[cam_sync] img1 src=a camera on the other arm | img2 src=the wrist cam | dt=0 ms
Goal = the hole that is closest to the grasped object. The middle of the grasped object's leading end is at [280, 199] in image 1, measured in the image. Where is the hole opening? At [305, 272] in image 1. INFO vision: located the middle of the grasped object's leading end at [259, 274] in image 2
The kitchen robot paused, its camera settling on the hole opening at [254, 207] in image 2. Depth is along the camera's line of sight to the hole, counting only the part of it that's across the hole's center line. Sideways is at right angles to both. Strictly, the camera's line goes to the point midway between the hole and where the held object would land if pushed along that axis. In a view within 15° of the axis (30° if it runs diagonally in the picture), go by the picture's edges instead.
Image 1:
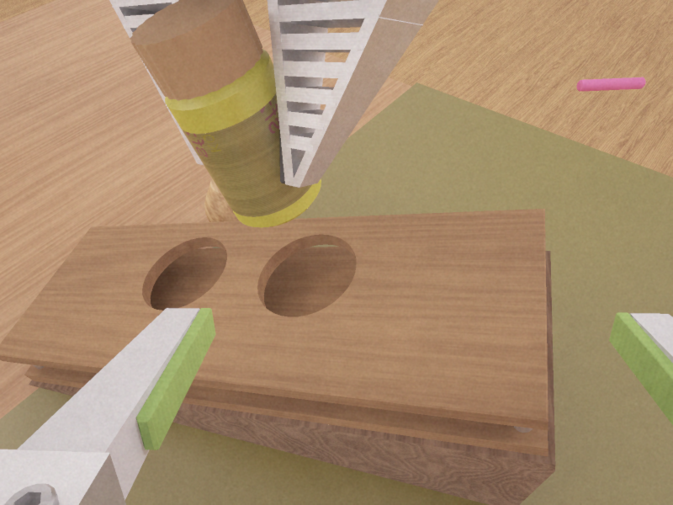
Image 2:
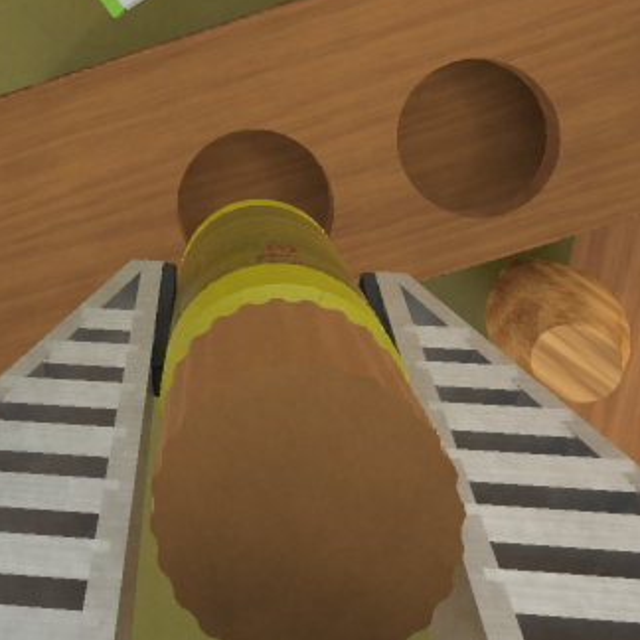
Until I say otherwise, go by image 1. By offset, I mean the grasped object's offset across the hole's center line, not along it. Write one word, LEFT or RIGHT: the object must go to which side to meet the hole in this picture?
LEFT
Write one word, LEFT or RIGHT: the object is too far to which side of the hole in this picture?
RIGHT
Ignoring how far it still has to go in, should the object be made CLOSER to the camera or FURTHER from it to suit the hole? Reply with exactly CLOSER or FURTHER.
CLOSER
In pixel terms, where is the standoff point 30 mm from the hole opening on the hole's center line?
[267, 204]
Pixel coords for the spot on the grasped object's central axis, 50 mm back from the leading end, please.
[187, 20]
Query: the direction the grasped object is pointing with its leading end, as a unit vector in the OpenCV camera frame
[0.30, 0.66, 0.69]
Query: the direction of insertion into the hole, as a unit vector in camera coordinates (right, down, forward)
[0.30, 0.65, 0.69]
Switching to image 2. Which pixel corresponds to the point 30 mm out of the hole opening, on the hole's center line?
[267, 254]
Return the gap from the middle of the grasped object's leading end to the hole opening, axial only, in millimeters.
28.9 mm
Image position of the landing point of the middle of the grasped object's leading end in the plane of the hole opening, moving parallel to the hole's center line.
[249, 224]
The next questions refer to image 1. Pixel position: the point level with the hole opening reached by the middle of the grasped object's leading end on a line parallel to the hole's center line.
[314, 265]
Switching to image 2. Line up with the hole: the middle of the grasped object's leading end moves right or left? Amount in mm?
Right, 1.9 mm
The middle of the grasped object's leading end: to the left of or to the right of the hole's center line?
Left
